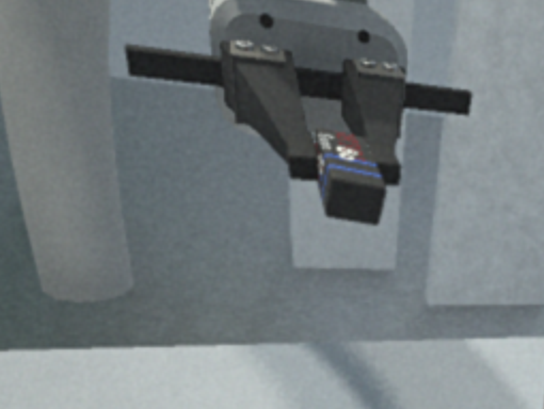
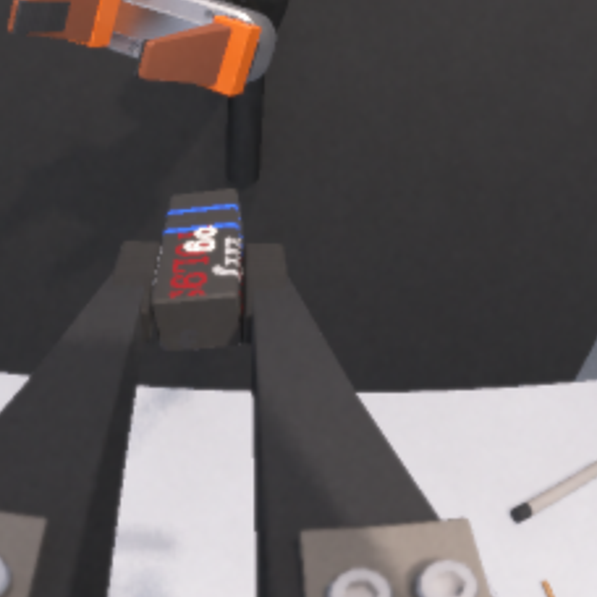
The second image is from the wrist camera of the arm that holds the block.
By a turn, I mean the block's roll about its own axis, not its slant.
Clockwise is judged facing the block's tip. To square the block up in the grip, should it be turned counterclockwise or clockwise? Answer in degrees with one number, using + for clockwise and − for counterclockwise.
-8
